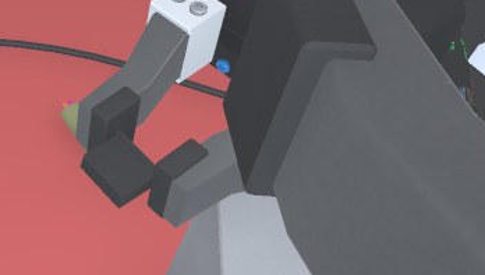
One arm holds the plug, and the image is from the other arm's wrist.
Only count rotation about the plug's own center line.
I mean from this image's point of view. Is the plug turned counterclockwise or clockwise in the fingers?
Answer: clockwise
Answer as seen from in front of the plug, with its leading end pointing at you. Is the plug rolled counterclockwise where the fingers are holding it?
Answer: no
